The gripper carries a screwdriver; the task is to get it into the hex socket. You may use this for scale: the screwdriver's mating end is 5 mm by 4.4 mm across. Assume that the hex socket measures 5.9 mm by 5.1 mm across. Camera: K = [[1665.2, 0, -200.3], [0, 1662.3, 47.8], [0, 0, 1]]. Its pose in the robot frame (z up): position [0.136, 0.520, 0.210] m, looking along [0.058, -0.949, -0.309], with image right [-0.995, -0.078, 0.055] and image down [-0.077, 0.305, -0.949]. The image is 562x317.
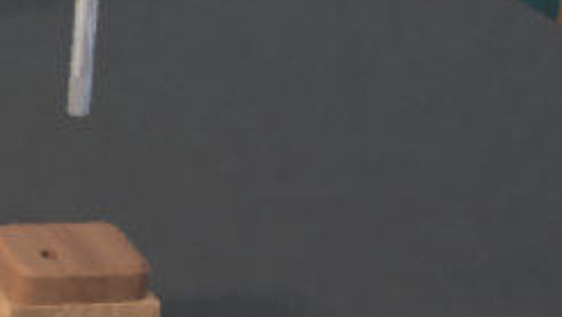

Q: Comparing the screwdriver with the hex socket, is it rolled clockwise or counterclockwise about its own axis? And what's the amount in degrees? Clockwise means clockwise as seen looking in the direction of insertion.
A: Can't tell exactly from this view: probably between 40° clockwise and 10° counterclockwise. A closer look or another angle would help.
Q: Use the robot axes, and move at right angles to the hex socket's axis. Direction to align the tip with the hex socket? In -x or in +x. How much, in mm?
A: +x, 2 mm
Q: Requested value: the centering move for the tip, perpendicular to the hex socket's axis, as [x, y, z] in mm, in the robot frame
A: [1.8, -8.0, 0.0]
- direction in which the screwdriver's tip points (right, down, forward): [-0.03, 0.95, 0.30]
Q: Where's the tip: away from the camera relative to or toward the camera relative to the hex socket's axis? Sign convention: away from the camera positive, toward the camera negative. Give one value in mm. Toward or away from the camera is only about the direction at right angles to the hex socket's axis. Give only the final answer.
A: -8
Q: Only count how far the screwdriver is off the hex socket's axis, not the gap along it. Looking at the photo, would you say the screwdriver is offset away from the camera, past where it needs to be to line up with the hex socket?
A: No
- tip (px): [78, 113]
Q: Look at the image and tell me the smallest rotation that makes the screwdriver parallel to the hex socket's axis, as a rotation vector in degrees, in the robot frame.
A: [-1, -2, 0]
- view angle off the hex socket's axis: 66°
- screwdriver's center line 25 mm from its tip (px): [86, 13]
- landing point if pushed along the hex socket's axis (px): [60, 269]
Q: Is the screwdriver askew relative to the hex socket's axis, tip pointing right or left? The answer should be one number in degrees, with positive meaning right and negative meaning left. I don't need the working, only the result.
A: 2
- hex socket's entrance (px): [50, 254]
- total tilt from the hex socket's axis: 2°
